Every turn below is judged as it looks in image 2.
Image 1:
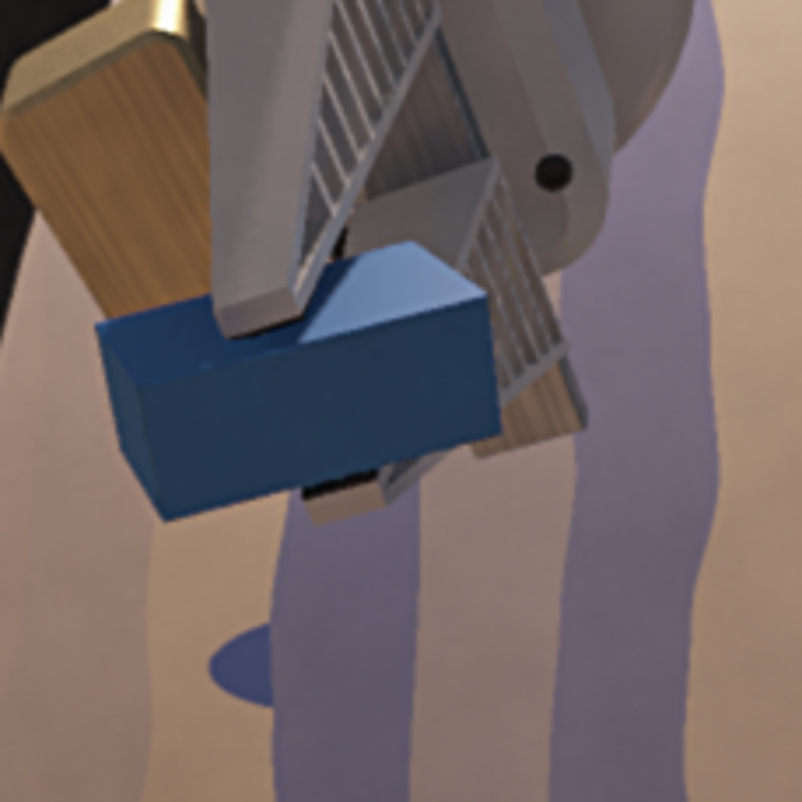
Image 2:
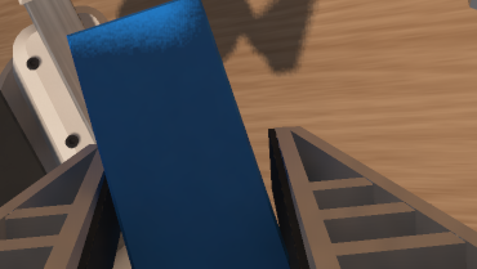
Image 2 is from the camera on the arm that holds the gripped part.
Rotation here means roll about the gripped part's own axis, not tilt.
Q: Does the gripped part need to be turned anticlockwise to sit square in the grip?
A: no
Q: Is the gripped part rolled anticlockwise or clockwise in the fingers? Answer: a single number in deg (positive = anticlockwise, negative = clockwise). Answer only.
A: 15
